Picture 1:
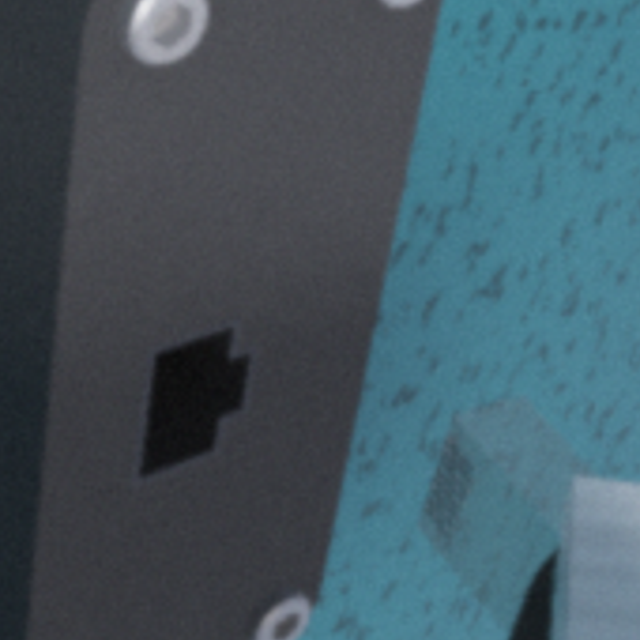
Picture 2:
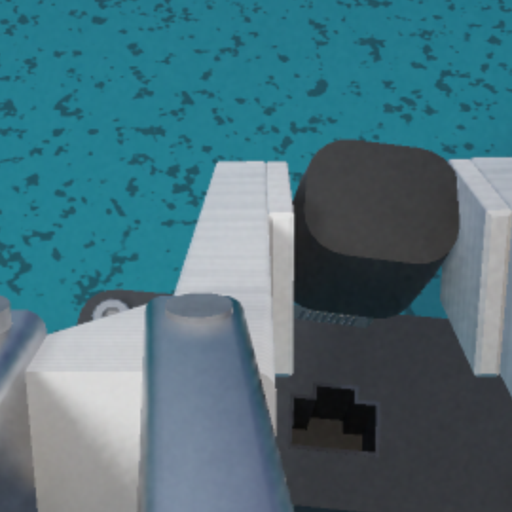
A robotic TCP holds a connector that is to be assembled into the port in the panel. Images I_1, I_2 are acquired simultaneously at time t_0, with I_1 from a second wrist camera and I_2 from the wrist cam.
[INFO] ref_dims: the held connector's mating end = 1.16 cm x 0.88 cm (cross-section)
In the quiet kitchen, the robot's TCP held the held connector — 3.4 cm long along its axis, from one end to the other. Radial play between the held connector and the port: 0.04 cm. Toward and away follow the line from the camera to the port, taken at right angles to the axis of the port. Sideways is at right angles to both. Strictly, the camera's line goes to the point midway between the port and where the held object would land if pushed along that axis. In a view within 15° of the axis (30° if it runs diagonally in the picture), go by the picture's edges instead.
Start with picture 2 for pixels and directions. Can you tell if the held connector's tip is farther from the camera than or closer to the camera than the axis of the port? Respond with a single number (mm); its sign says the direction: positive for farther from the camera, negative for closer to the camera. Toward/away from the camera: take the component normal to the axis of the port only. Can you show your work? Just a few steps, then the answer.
Picture 2: tip at (326, 300), port at (334, 424)
Picture 1: tip at (467, 459), port at (185, 403)
Let g be the gap along the axis, d the offset away from picture 2's camera, and s the offset to the right in picture 2
s ≈ -6.4 mm
In picture 2 it looks 15.5 mm out along the axis: 0.33 g + 0.94 d + 0.06 s = 15.5
In picture 1 it looks 17.9 mm out along the axis: 0.81 g + 0.47 d + 0.34 s = 17.9
Solving: g = 18.8 mm, d = 10.3 mm
Final answer: 10.3
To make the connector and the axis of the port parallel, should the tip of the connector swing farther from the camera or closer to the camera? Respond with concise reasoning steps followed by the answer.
Tip at (326, 300)
30 mm back along its center line: (374, 214)
If it were straight, that would be at (356, 188)
The difference has a component of 18.7 px closer to the camera
At about 7.74 px/mm, that's 18.7 / 7.74 = 2.4 mm
Its tail end leans asin(2.4 / 30) = 5° that way, so its tip points farther from the camera
Final answer: closer
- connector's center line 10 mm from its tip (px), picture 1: (545, 548)
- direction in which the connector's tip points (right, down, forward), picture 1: [-0.60, -0.66, 0.44]
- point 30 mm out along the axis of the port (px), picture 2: (363, 349)
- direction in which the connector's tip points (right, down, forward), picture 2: [-0.03, 0.33, 0.94]
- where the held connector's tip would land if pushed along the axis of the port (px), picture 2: (312, 351)
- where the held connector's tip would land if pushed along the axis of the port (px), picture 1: (308, 322)
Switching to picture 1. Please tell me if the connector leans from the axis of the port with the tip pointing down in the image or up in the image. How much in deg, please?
7° up
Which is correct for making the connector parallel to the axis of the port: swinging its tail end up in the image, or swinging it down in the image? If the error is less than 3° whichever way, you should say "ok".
up
